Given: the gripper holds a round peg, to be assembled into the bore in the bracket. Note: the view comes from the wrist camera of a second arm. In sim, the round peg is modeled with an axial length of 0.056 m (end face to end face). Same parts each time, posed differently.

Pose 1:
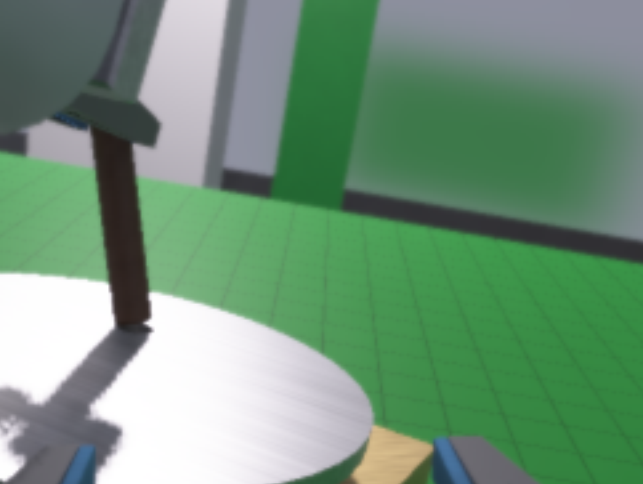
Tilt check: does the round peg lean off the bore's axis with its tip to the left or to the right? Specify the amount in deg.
16° right
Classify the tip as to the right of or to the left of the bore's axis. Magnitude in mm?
0 mm
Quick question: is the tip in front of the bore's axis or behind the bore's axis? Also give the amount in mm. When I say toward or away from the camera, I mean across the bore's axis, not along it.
1 mm in front
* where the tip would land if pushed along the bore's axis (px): [132, 328]

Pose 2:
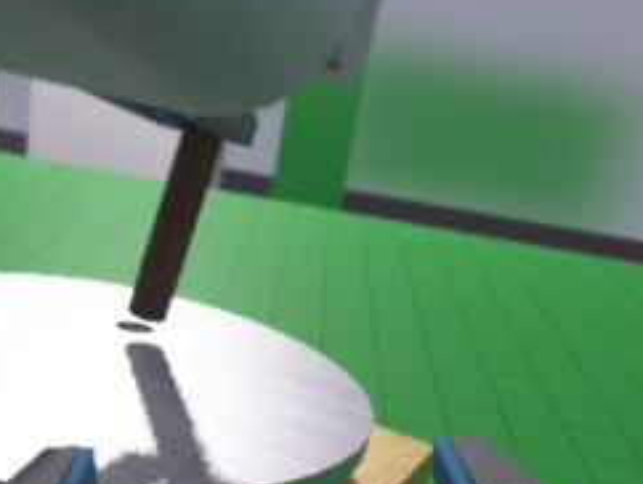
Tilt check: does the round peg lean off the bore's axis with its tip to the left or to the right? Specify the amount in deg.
8° left
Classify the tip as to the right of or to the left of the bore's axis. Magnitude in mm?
2 mm right
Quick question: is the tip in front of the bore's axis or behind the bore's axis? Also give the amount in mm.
6 mm in front
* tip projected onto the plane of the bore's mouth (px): [142, 336]

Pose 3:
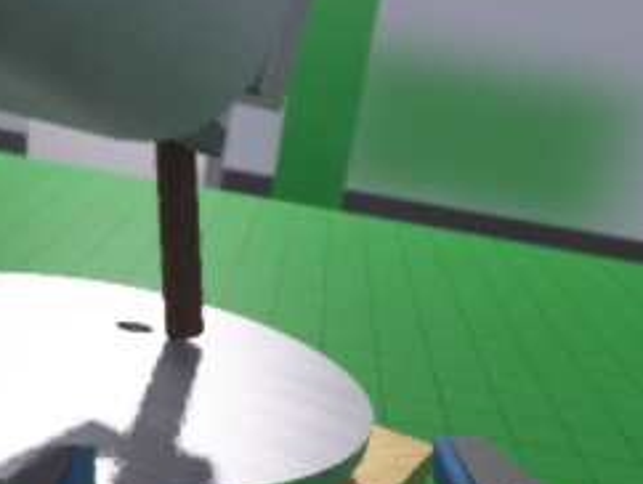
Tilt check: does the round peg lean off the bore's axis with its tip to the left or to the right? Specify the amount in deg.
12° right
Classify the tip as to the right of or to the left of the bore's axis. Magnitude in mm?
11 mm right
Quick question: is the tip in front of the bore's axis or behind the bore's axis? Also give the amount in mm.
5 mm in front
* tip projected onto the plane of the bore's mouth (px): [183, 342]

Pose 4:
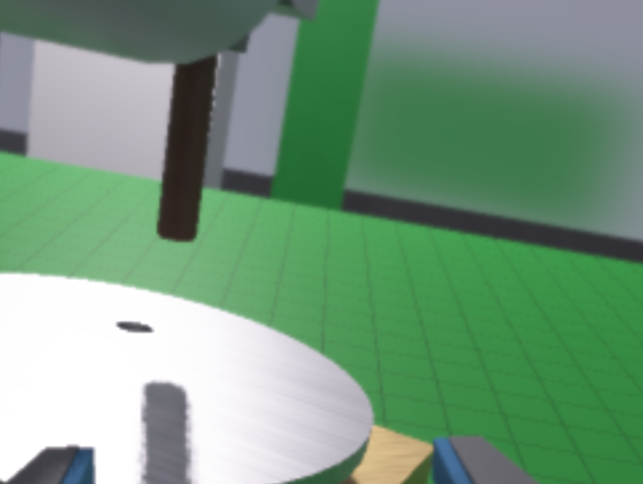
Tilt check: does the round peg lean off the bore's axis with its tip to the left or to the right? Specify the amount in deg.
3° right
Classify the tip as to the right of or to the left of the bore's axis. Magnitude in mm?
6 mm right
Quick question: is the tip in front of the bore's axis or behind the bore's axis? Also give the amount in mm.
3 mm in front
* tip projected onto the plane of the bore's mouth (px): [159, 335]

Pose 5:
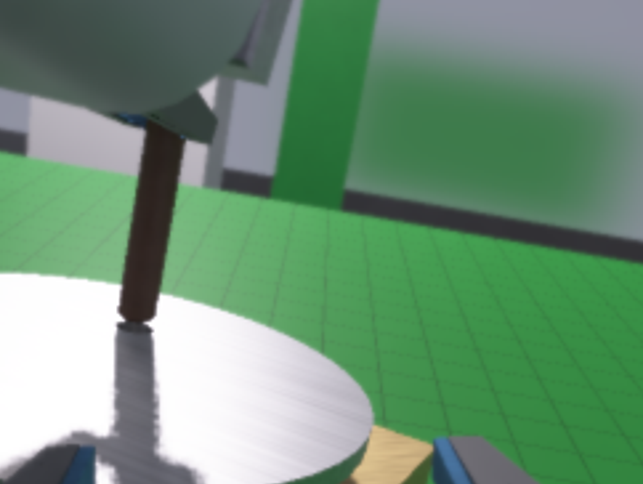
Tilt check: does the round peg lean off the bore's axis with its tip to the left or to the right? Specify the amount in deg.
0°
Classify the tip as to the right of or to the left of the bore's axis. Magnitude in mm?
0 mm
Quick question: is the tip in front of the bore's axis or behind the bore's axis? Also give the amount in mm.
0 mm
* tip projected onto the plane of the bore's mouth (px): [134, 327]

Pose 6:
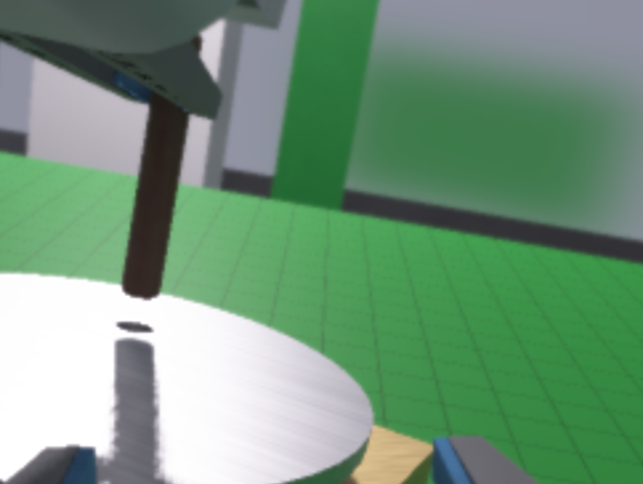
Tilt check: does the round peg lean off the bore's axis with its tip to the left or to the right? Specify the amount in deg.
0°
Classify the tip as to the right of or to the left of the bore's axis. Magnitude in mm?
0 mm
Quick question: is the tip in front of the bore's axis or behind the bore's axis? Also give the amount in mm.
0 mm
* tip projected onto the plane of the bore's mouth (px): [134, 327]

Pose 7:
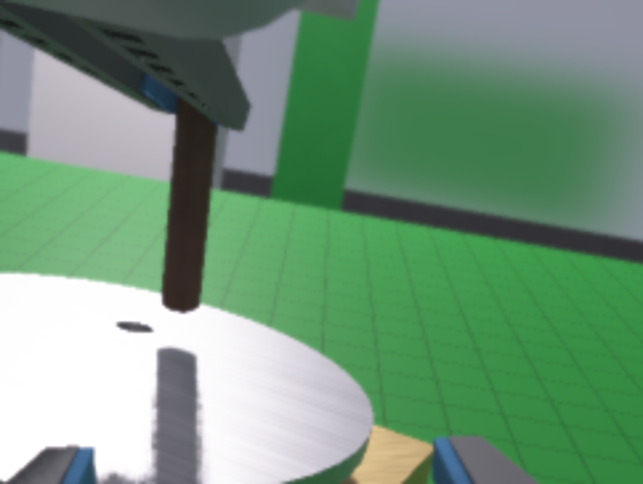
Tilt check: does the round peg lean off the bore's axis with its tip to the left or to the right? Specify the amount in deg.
4° right
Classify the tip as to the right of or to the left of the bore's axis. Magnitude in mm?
9 mm right
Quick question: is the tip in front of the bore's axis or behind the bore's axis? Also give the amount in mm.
2 mm in front
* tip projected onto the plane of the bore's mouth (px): [174, 337]
